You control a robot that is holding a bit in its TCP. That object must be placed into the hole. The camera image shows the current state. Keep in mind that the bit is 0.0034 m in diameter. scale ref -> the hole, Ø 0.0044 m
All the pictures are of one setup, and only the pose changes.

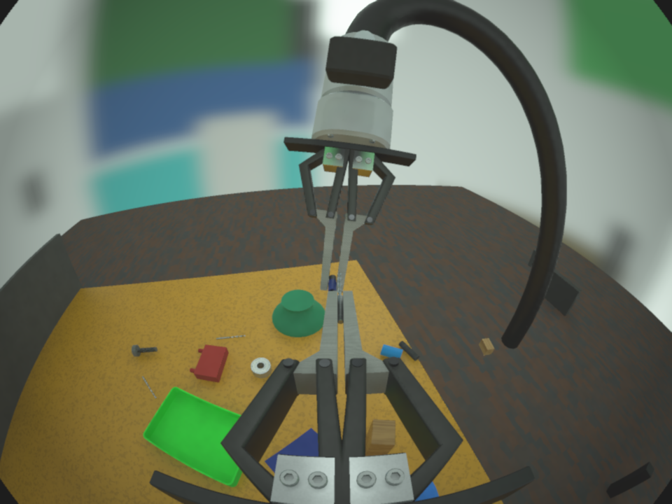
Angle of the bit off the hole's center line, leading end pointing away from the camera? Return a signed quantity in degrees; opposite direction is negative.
0
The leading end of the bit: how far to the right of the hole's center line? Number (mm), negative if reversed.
+6.0
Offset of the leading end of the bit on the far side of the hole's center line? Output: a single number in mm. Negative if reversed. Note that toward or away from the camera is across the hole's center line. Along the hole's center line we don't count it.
-18.4

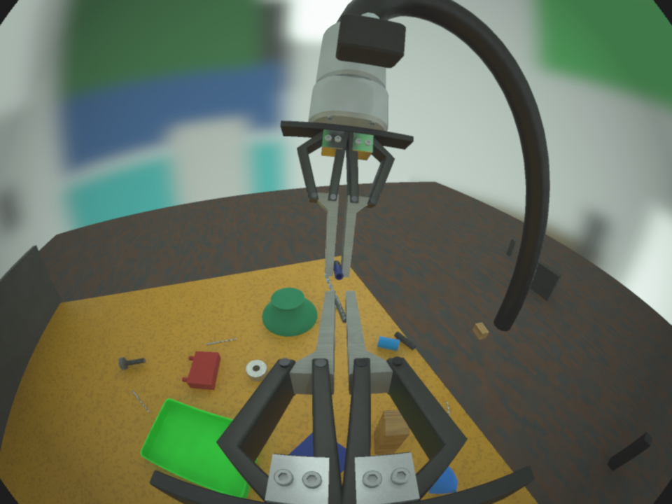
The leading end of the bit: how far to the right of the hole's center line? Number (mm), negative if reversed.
-9.6
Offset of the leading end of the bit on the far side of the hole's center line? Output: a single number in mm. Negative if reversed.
-4.0

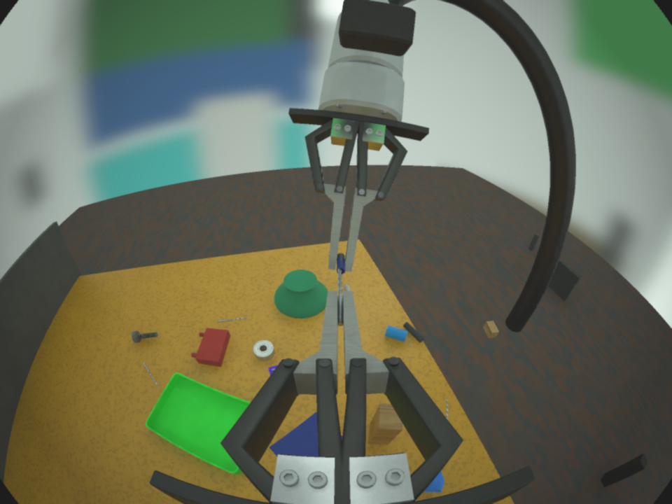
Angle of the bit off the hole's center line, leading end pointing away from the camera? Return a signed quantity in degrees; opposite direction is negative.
0
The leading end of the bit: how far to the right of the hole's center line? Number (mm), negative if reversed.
-0.8
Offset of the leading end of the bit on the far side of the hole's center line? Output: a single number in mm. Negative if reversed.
-1.0

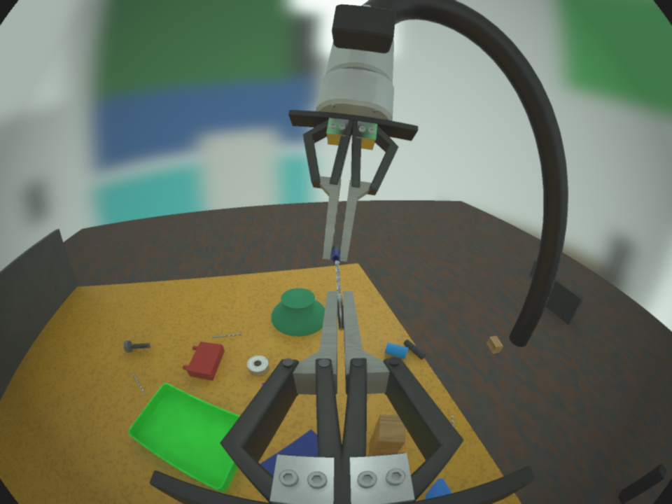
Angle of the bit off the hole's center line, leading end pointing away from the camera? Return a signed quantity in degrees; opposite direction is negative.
-20
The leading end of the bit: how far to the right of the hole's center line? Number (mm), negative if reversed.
+1.3
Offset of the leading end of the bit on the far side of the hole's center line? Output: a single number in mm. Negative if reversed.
+1.0

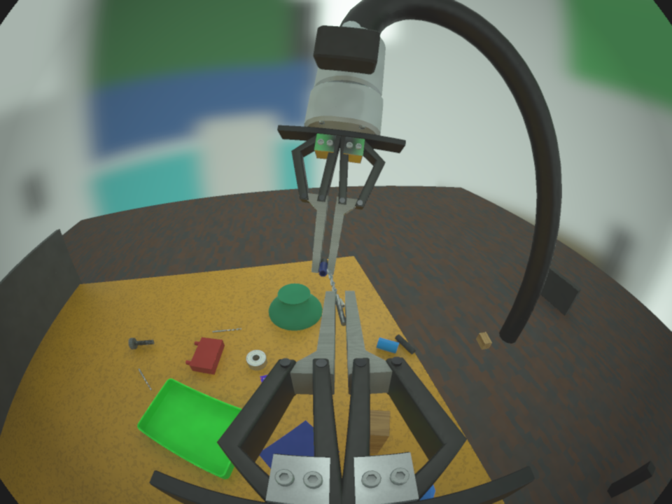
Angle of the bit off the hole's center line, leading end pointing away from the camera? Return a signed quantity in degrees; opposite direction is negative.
-4
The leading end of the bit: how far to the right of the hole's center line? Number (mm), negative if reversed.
+4.6
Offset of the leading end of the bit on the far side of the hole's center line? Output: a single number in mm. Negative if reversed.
-9.5

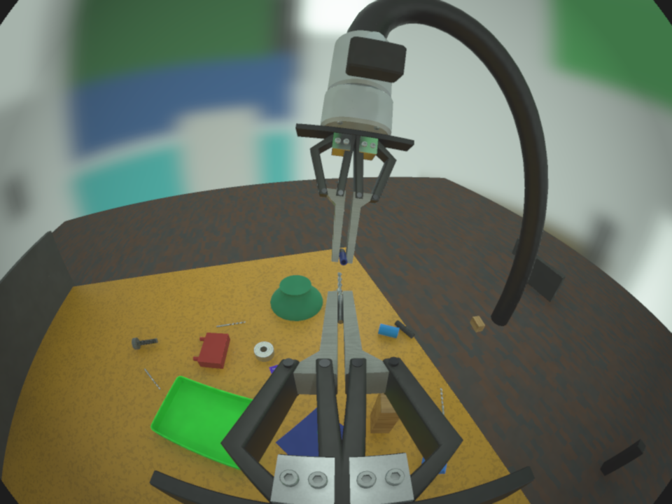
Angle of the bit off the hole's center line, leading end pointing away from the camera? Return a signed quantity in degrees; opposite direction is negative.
+2
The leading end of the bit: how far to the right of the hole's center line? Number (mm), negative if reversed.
-4.9
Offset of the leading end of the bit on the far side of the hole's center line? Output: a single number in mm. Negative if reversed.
-6.6

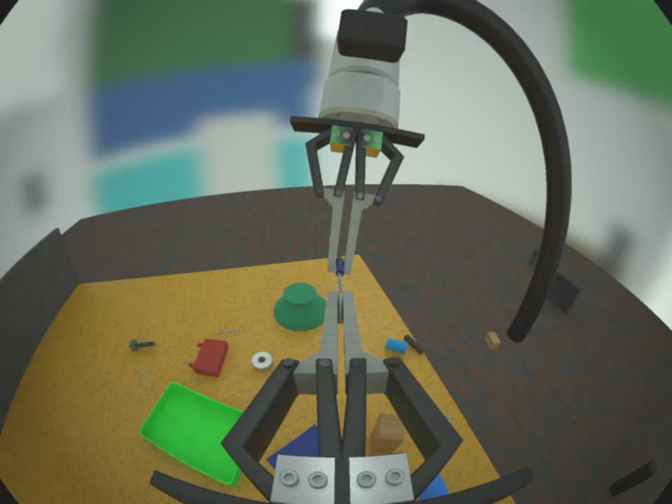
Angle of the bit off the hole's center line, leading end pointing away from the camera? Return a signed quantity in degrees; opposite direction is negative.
0
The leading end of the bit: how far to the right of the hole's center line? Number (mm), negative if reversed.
0.0
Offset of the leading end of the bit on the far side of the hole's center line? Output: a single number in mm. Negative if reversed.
0.0

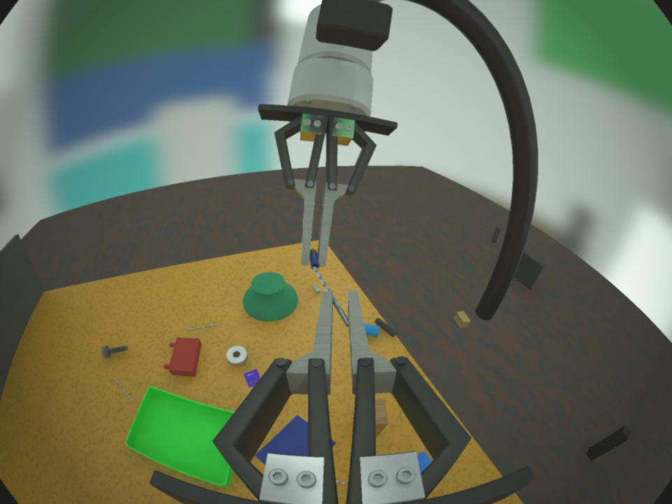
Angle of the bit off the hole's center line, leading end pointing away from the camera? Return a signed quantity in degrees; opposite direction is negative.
-8
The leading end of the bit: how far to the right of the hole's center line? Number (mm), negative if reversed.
0.0
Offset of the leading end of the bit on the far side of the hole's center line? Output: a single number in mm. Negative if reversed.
-0.1
